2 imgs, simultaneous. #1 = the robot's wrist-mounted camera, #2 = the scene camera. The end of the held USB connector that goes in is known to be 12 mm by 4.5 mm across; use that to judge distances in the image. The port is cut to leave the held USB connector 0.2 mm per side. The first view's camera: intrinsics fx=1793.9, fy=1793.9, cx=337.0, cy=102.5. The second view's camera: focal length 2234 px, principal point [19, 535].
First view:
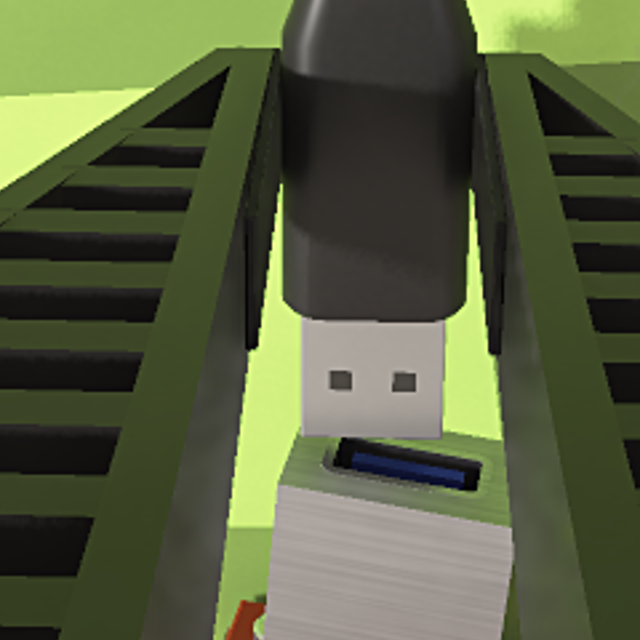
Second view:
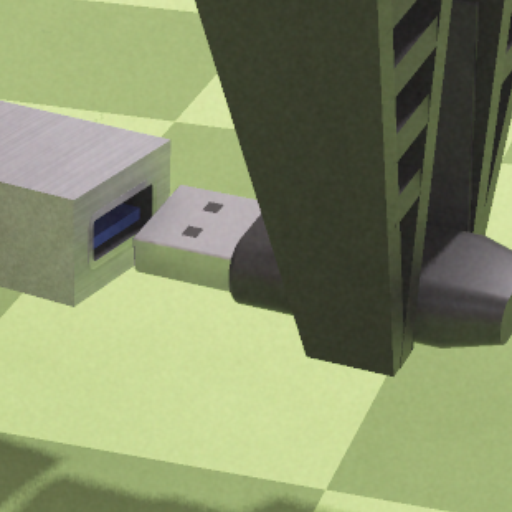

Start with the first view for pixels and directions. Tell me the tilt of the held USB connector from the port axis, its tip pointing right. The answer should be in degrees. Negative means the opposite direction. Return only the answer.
5
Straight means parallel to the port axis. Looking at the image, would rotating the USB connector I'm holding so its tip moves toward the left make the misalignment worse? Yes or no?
No
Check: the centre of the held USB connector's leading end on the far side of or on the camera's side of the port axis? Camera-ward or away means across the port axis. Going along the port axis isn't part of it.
far side
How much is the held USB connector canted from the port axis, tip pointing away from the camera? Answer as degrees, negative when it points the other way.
0
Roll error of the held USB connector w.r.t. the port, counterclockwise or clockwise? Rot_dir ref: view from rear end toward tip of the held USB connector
counterclockwise
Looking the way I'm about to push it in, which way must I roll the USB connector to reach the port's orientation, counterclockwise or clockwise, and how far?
Clockwise, 9°.
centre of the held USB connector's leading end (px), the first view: [371, 425]
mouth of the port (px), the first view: [407, 464]
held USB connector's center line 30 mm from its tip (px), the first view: [378, 99]
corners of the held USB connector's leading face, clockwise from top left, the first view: [302, 410], [441, 413], [442, 441], [300, 438]
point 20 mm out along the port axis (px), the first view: [433, 255]
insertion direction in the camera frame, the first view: [-0.09, 0.92, 0.39]
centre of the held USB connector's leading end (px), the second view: [157, 227]
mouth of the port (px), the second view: [123, 222]
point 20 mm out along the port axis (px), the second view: [284, 263]
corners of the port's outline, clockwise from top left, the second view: [93, 221], [152, 182], [151, 223], [92, 262]
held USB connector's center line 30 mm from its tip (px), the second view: [412, 281]
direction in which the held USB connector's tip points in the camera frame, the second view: [-0.87, -0.25, 0.42]
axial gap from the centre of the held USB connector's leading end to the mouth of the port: 2 mm
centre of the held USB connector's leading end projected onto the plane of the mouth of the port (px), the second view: [140, 223]
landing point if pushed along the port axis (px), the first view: [369, 447]
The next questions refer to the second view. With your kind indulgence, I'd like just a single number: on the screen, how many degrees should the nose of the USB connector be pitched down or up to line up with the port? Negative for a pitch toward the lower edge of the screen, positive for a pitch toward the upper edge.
+2°
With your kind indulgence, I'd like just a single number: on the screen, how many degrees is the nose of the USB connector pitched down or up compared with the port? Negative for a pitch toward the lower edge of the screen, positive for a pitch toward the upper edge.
-2°
